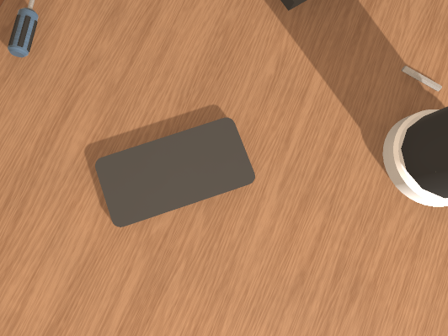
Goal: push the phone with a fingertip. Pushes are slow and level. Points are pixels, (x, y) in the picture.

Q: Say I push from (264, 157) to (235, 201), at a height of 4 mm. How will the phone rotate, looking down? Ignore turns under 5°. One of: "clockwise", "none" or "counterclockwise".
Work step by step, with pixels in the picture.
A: In the picture, it goes mostly down.
The center of mass is at (174, 171).
The push's line passes right of the center of mass.
Pushing down, right of the center of mass, turns it clockwise.
Answer: clockwise
